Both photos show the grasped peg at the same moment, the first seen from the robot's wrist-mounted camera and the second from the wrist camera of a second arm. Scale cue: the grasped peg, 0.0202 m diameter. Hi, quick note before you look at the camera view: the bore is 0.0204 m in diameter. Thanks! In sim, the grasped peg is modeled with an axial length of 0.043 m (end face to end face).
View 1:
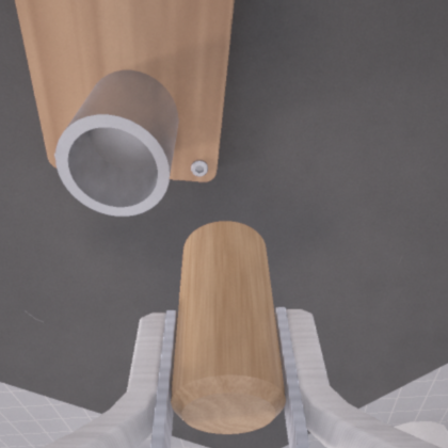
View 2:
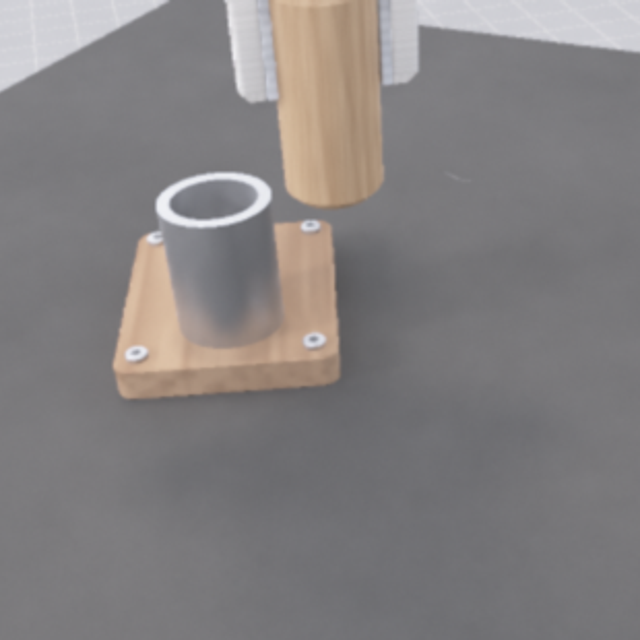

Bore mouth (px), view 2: [213, 199]
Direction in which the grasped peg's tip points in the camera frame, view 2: [0.06, 0.69, 0.72]
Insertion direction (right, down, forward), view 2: [0.07, 0.73, 0.68]
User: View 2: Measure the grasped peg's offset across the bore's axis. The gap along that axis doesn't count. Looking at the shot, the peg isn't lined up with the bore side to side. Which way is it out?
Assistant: Right
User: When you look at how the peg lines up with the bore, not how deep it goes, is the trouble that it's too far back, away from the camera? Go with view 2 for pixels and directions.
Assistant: No
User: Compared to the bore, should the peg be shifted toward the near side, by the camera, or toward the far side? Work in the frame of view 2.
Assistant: Toward the far side, 17 mm.
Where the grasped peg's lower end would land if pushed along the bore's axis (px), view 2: [337, 221]
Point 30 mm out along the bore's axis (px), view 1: [80, 254]
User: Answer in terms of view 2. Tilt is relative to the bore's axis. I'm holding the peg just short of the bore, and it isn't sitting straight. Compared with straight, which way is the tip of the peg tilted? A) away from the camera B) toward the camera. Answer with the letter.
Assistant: A
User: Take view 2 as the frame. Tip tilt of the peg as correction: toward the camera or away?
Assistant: As correction, the tip should be tilted 3° toward the camera.
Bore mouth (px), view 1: [113, 170]
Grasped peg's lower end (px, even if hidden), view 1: [224, 247]
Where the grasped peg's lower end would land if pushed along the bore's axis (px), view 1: [224, 230]
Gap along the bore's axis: 7 mm
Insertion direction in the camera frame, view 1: [-0.01, -0.67, 0.74]
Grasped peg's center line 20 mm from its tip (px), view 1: [226, 311]
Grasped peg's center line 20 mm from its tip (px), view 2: [328, 95]
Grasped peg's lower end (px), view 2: [334, 189]
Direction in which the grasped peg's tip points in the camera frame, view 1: [-0.01, -0.71, 0.70]
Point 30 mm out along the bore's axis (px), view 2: [192, 61]
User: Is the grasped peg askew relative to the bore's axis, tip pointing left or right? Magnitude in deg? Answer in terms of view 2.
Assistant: 0°
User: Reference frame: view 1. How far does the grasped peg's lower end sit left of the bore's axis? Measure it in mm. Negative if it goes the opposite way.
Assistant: -29
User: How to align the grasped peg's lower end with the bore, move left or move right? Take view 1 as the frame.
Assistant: Left
